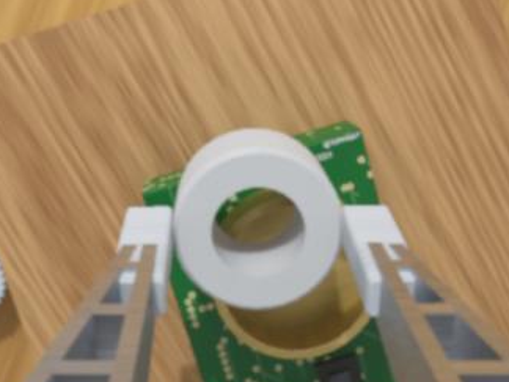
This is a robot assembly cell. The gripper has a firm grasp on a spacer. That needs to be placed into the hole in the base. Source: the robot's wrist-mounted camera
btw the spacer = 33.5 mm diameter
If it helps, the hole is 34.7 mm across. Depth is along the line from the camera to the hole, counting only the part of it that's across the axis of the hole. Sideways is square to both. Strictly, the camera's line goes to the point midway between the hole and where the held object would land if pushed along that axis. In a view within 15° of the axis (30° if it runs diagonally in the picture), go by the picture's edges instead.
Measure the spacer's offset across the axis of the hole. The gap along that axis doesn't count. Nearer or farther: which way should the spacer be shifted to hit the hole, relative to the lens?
Farther

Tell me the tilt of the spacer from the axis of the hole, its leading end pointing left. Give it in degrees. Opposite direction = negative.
-3

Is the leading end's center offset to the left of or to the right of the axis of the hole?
Left

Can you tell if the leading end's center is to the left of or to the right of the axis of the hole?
Left

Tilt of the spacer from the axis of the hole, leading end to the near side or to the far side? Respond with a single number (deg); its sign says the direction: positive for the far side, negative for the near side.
-2

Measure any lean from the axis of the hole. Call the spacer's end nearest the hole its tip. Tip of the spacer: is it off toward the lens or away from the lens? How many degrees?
Toward the lens, 2°

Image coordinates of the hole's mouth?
[297, 279]

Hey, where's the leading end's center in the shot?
[253, 203]

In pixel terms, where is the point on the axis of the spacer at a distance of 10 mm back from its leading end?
[255, 217]

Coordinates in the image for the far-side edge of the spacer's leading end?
[279, 270]

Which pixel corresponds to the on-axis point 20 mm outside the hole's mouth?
[311, 313]

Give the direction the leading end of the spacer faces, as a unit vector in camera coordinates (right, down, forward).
[0.03, -0.25, 0.97]

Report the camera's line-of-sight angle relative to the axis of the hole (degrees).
21

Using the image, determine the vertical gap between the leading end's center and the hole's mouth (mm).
3.2

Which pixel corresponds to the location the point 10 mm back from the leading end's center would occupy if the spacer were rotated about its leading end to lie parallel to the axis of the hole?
[257, 215]

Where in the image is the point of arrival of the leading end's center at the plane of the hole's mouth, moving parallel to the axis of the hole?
[252, 200]

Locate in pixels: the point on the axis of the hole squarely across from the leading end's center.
[299, 284]
